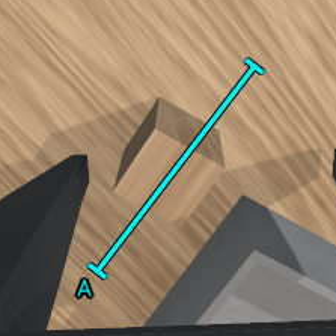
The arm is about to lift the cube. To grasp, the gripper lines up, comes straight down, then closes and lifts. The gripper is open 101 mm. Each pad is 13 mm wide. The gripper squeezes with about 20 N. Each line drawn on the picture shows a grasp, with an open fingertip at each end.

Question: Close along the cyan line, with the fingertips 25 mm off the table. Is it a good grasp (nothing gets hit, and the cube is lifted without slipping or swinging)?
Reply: Yes
